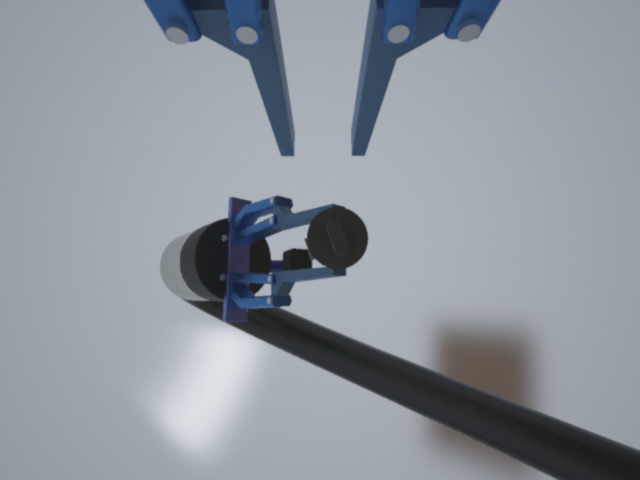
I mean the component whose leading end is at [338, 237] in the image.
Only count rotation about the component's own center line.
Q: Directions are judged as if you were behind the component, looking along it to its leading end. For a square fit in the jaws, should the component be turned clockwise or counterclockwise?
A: Counterclockwise
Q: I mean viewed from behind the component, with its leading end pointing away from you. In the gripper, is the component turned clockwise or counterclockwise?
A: Clockwise
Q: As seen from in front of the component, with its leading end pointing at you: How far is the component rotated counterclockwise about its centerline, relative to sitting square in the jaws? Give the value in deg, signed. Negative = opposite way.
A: 20
